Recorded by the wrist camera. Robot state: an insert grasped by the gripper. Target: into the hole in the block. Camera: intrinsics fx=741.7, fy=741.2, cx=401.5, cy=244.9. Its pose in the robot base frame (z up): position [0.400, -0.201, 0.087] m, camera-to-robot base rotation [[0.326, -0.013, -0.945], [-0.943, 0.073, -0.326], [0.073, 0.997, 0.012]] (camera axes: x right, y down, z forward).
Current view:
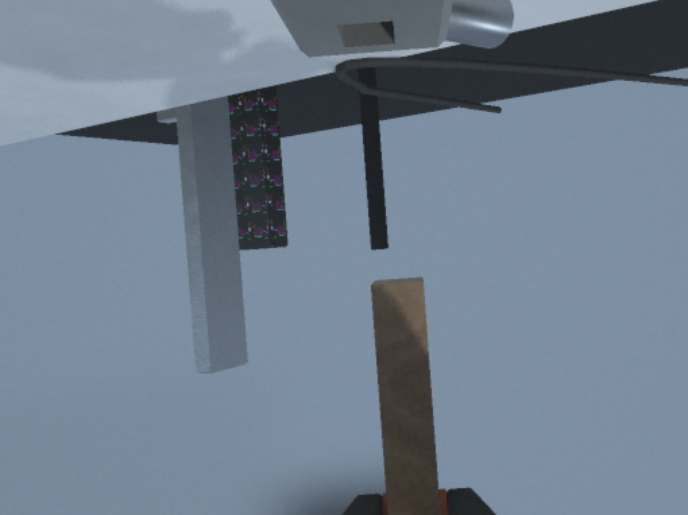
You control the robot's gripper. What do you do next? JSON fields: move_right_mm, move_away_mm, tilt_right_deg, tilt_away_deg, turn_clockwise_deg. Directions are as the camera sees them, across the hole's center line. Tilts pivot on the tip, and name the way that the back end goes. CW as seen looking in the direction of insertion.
{"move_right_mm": -2.1, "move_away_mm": -4.0, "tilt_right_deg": 0, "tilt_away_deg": 0, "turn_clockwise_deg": 0}
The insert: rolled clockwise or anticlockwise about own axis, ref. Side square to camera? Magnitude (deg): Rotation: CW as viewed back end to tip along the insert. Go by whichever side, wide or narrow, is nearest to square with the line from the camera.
Anticlockwise, 2°
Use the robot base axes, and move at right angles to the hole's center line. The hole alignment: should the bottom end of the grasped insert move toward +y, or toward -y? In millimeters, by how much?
+y, 3 mm
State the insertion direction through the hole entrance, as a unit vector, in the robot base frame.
[0.00, 0.00, -1.00]
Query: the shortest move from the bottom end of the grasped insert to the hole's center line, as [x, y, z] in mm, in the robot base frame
[3.2, 3.2, 0.0]
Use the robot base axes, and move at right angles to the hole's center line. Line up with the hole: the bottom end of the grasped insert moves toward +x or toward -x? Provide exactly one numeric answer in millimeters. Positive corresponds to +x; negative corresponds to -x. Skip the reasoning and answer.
+3
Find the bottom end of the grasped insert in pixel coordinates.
(398, 280)
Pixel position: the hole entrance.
(367, 34)
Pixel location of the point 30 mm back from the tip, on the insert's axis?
(411, 457)
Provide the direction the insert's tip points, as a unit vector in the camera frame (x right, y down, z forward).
[-0.07, -1.00, -0.01]
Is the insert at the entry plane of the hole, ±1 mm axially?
No
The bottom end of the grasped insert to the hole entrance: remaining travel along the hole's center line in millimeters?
40 mm
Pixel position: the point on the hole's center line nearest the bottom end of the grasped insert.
(385, 283)
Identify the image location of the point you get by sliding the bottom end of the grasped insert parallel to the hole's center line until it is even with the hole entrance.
(380, 40)
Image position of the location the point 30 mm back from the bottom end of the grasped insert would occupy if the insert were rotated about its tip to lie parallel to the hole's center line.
(411, 457)
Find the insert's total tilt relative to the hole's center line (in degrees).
0°
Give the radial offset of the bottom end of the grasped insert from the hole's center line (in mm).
5 mm
